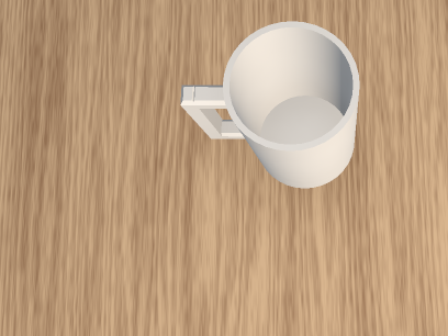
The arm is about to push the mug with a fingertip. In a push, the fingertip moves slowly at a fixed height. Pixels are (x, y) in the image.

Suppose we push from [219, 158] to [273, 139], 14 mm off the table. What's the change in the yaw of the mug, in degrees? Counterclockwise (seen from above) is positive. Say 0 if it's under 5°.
0
